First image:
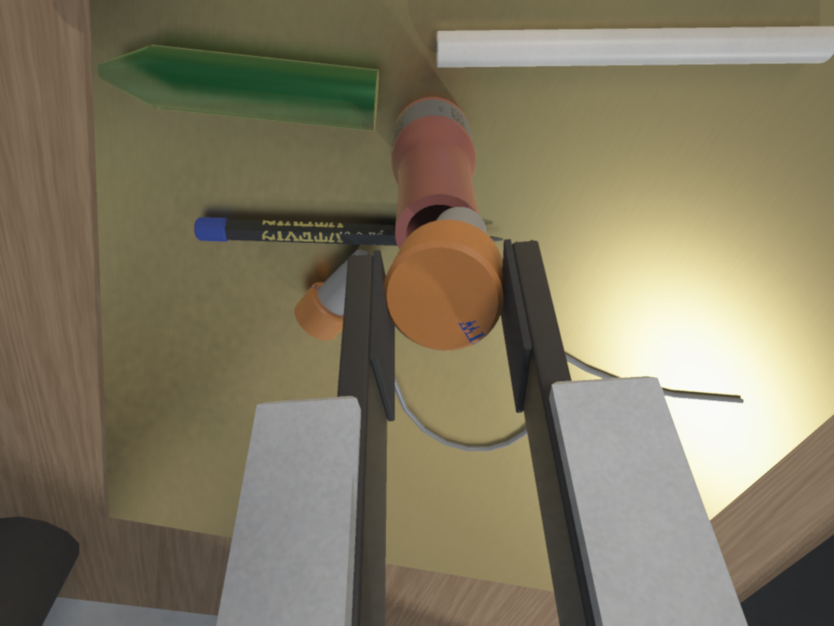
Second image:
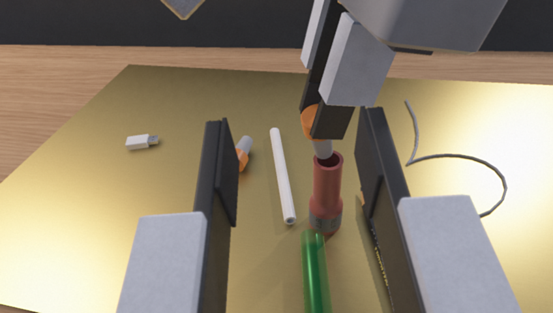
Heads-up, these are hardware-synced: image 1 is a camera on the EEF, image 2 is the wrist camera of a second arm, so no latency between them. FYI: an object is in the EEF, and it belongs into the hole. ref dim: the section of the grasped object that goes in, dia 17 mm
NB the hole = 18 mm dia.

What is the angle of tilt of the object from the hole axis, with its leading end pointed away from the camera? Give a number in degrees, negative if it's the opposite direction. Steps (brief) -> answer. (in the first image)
Leading end at (459, 232)
30 mm back along its center line: (448, 275)
If it were straight, that would be at (468, 297)
The difference has a component of 21.7 px toward the camera
At about 3.8 px/mm, that's 21.7 / 3.8 = 5.7 mm
Its back end leans asin(5.7 / 30) = 11° that way, so its leading end points away from the camera
So: 11
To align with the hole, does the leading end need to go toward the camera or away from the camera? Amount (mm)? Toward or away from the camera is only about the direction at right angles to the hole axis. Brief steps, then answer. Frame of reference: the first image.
The first image: leading end at (459, 232), hole at (438, 234)
The second image: leading end at (323, 151), hole at (328, 159)
Let g be the gap along the axis, d the offset away from the first image's camera, and s the offset to the right in the first image
s ≈ 5.7 mm
In the first image it looks -0.1 mm out along the axis: 0.48 g + 0.88 d - 0.04 s = -0.1
In the second image it looks 5.8 mm out along the axis: 0.73 g + 0.26 d + 0.64 s = 5.8
Solving: g = 3.6 mm, d = -1.8 mm
So: away, 1.8 mm
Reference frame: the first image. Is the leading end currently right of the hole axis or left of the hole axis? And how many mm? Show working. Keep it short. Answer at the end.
Leading end at (459, 232), hole at (438, 234)
Gap along the axis ≈ 3.6 mm
Pushed straight in, it lands at (459, 226)
Its miss has a component of 21.1 px right
Scale that way ≈ 3.67 px/mm
Offset = 21.1 / 3.67 = 5.7 mm
So: right, 5.7 mm
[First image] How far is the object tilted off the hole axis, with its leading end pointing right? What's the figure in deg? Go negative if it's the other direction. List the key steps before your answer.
Leading end at (459, 232)
30 mm back along its center line: (448, 275)
If it were straight, that would be at (468, 297)
The difference has a component of 18.4 px left
At about 4.6 px/mm, that's 18.4 / 4.6 = 4.0 mm
Its back end leans asin(4.0 / 30) = 8° that way, so its leading end points right
So: 8
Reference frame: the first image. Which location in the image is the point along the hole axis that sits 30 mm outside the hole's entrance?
(443, 297)
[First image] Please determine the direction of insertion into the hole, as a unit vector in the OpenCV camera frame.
[0.00, -0.60, 0.80]
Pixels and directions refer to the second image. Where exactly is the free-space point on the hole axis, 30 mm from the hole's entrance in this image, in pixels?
(329, 129)
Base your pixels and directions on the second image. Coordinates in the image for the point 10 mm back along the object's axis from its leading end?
(322, 144)
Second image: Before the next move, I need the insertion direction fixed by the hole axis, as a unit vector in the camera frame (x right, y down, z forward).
[0.06, 0.73, 0.68]
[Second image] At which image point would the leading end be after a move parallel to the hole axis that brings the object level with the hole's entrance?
(323, 155)
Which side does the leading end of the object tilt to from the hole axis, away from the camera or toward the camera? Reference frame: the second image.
away
